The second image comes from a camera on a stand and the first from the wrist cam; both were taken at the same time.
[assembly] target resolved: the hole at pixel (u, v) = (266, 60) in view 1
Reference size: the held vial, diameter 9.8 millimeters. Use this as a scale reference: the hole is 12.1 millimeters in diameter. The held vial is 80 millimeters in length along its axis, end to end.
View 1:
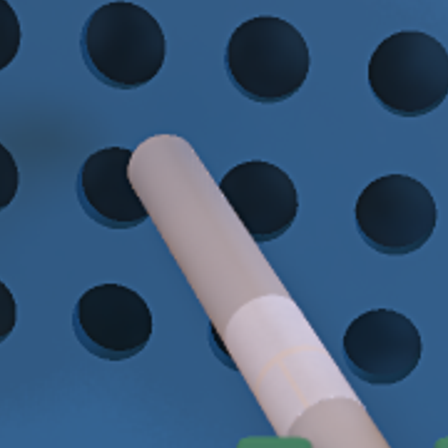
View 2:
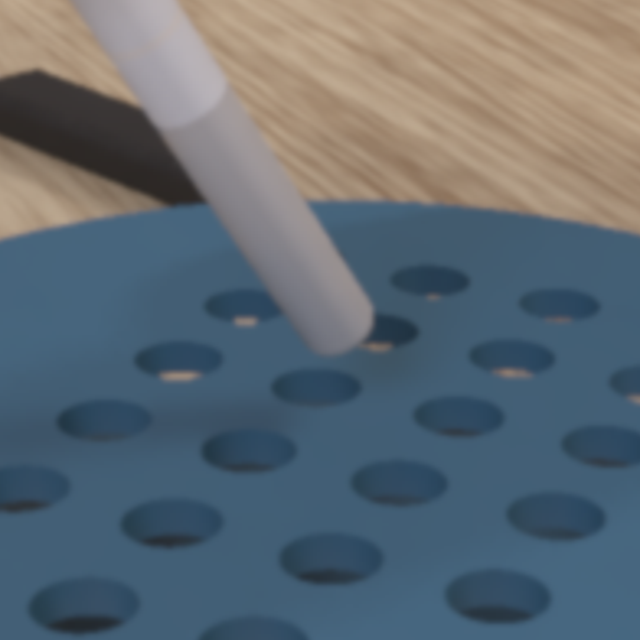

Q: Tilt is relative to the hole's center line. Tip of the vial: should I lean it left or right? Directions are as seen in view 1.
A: Right.
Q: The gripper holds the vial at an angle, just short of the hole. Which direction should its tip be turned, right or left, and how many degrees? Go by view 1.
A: Right, 24 degrees
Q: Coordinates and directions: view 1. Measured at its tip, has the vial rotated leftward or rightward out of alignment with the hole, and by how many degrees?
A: Leftward, 24°
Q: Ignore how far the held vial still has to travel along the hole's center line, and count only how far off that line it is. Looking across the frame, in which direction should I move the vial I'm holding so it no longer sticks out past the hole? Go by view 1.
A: To the right.
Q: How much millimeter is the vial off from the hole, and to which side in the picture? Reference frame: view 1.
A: 14 mm to the left
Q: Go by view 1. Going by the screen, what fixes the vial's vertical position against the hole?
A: Bring it higher
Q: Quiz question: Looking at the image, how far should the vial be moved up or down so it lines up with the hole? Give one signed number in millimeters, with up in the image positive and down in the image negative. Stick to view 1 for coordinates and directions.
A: +12 mm
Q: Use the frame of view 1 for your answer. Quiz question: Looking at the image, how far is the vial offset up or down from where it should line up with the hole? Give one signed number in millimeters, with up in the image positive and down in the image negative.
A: -12 mm
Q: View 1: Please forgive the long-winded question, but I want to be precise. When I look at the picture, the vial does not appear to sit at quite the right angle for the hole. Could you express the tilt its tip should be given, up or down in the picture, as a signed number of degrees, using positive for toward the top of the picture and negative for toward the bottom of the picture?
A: -20°
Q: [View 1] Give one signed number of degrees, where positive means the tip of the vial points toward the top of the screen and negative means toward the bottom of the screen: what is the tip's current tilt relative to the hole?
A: 20
